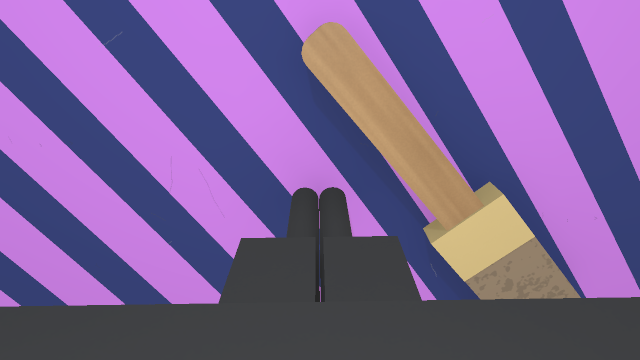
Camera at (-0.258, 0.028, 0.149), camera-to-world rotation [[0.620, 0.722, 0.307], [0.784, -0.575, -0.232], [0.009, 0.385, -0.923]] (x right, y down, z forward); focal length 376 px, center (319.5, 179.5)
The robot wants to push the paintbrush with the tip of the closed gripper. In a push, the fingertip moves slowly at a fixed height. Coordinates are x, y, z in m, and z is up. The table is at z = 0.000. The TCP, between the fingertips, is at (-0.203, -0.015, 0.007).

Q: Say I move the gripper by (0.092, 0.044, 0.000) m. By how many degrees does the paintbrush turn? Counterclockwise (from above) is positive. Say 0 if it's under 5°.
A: 25

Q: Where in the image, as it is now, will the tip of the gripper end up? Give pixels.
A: (514, 289)

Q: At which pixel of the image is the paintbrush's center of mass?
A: (459, 211)
